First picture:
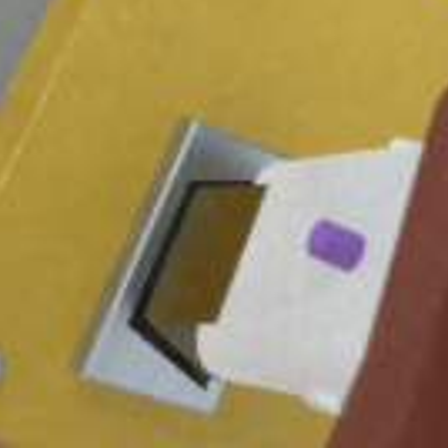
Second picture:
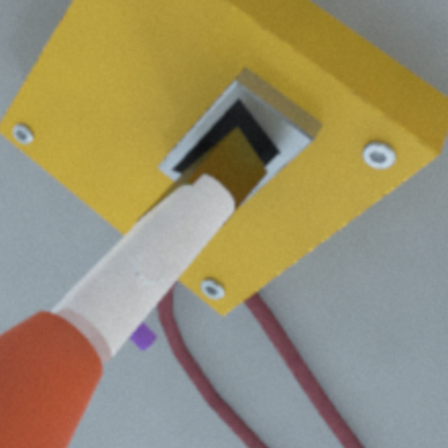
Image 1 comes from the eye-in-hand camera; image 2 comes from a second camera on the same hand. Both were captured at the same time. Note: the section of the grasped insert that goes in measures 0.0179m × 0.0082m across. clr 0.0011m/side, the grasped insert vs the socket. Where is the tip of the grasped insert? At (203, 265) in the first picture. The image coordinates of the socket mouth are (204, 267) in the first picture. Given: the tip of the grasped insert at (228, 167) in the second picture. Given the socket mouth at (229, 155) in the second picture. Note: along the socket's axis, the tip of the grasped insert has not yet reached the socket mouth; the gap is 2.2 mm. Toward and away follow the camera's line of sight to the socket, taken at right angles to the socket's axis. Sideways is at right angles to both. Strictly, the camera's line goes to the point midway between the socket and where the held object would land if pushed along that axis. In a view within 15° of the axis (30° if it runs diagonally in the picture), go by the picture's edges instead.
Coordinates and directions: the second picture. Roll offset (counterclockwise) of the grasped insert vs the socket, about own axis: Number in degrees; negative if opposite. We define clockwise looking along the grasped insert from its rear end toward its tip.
-3
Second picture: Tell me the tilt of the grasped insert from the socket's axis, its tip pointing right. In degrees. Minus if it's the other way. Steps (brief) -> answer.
Tip at (228, 167)
50 mm back along its center line: (26, 389)
If it were straight, that would be at (81, 398)
The difference has a component of 51.9 px left
At about 8.4 px/mm, that's 51.9 / 8.4 = 6.2 mm
Its rear end leans asin(6.2 / 50) = 7° that way, so its tip points right
Final answer: 7
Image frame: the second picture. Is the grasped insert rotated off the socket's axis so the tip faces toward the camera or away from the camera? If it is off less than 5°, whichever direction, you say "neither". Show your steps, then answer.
Tip at (228, 167)
50 mm back along its center line: (26, 389)
If it were straight, that would be at (81, 398)
The difference has a component of 34.0 px away from the camera
At about 4.15 px/mm, that's 34.0 / 4.15 = 8.2 mm
Its rear end leans asin(8.2 / 50) = 9° that way, so its tip points toward the camera
Final answer: Toward
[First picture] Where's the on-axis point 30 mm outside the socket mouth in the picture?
(324, 331)
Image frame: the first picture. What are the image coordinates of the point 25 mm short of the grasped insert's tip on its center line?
(344, 269)
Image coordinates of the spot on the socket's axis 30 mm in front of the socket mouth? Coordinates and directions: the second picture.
(152, 273)
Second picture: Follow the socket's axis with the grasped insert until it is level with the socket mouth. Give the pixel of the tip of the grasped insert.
(233, 160)
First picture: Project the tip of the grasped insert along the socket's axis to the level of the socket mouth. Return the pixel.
(196, 262)
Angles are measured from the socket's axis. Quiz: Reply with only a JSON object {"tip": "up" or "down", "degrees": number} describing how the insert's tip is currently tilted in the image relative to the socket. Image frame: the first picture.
{"tip": "down", "degrees": 11}
